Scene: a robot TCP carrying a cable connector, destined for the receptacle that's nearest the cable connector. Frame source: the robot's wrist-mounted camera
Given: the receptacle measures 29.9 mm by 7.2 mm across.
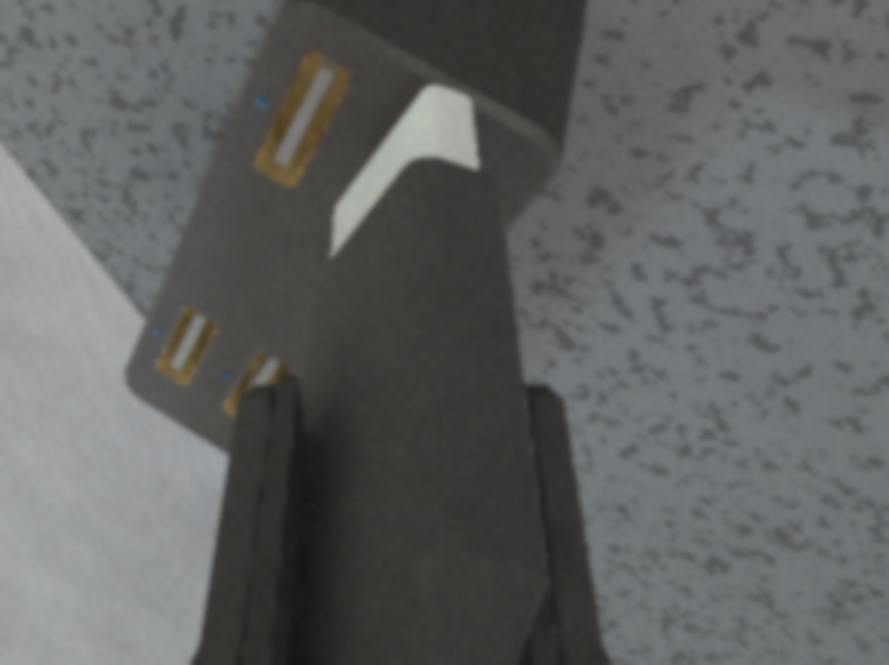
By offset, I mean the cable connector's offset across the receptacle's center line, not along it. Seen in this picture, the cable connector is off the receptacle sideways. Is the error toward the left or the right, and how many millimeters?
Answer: Toward the right, 14.4 mm
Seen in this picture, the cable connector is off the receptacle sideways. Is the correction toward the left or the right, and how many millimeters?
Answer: Toward the left, 14.4 mm
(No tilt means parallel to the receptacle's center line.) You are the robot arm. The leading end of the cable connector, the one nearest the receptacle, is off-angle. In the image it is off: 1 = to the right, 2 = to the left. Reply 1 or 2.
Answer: 2
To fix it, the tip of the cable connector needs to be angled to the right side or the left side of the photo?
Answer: It needs to be angled to the right side.
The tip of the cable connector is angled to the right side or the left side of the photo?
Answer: It is angled to the left side.
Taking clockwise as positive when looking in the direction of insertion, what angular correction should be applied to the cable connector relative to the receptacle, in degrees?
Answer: -5°
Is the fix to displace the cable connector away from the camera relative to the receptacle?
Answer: Yes
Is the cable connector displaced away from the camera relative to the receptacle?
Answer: No
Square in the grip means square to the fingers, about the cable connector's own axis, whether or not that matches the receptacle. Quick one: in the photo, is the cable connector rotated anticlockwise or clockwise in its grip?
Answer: It's rotated clockwise in its grip.
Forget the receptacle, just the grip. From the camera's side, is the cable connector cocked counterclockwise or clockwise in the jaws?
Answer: clockwise
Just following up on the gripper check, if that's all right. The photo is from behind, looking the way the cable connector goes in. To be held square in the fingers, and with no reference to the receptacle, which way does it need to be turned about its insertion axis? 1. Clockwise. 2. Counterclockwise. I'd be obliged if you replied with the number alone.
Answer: 2
